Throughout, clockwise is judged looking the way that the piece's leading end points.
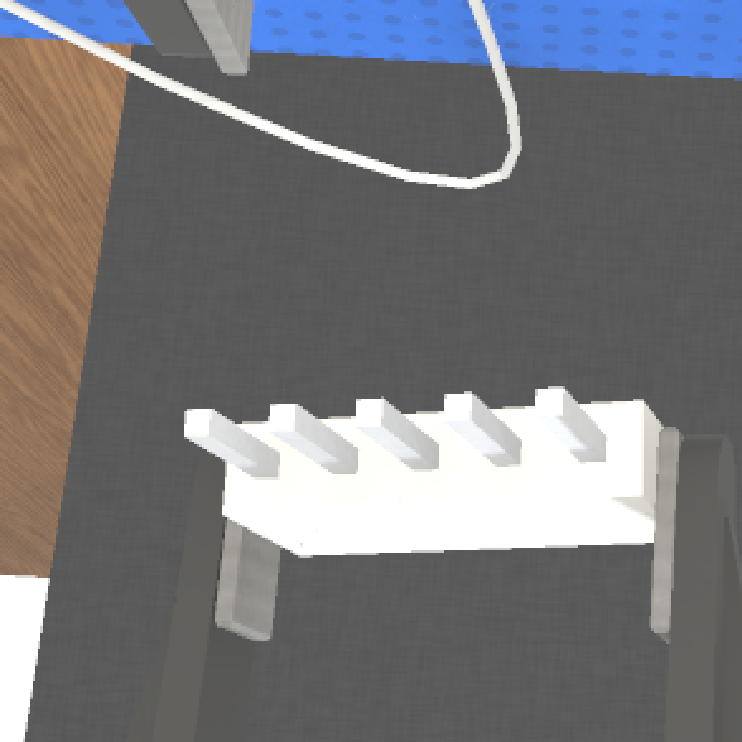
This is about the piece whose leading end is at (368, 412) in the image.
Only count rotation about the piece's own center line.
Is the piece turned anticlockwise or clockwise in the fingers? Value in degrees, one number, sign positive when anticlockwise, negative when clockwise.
-2
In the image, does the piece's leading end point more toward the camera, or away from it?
toward
